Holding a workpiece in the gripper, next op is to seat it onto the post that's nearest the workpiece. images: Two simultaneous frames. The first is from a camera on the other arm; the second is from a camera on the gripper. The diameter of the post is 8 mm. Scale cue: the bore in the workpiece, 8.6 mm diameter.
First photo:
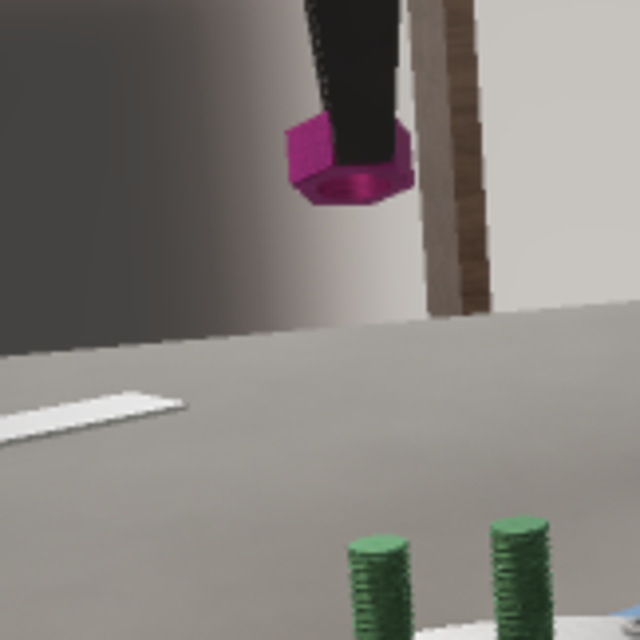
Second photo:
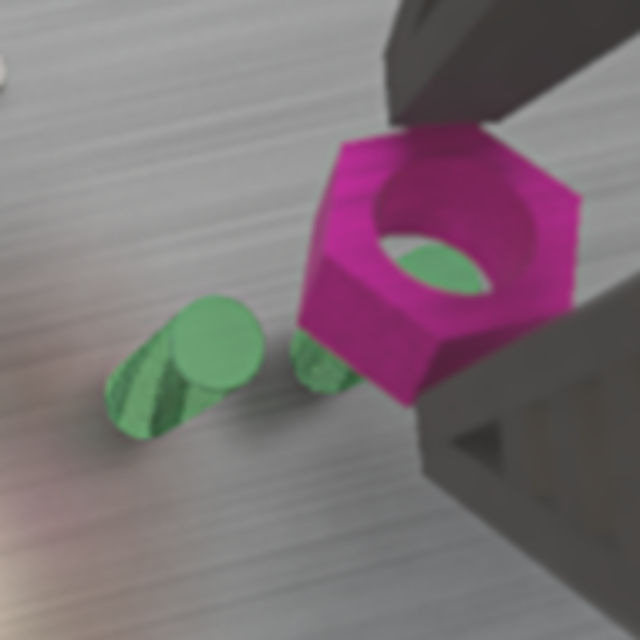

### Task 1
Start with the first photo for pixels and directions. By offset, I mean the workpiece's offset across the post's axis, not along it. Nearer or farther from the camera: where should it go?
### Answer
farther
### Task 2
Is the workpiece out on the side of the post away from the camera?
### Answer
No
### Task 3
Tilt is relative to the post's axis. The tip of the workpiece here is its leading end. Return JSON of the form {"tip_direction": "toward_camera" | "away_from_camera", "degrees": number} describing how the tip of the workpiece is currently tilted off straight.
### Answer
{"tip_direction": "toward_camera", "degrees": 24}
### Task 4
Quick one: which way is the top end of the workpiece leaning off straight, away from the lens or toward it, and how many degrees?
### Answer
Away from the lens, 24°
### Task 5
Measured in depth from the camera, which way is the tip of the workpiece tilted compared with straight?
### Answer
Toward the camera
